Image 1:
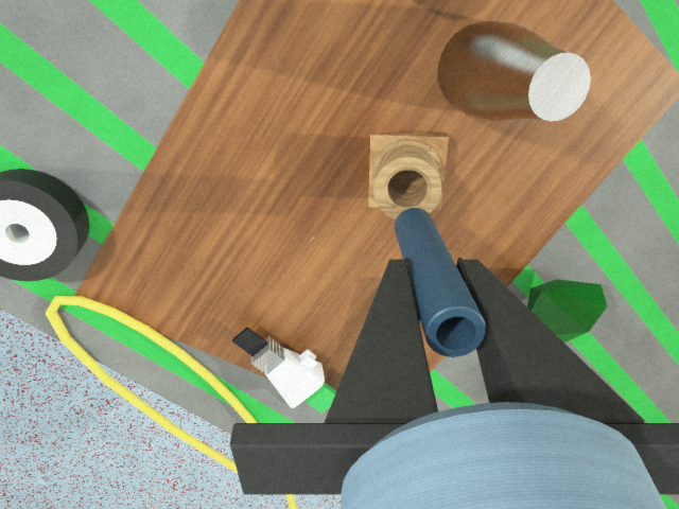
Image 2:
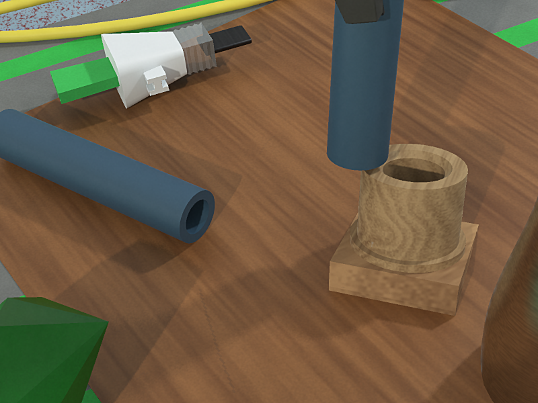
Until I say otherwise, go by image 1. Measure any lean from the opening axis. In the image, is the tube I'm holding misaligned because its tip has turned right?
No
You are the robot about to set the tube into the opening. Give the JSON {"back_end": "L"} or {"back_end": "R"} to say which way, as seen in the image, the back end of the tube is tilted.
{"back_end": "R"}
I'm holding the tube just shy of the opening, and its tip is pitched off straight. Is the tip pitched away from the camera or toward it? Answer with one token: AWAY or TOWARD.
AWAY
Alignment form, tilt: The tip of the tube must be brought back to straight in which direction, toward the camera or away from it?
The tip must be brought back 2° toward the camera.
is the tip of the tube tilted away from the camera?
yes
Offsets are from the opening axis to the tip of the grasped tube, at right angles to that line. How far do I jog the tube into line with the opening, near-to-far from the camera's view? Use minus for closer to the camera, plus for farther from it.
-16.1 mm
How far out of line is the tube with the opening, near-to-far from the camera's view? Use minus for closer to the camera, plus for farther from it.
+16.1 mm
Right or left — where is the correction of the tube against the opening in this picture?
Left
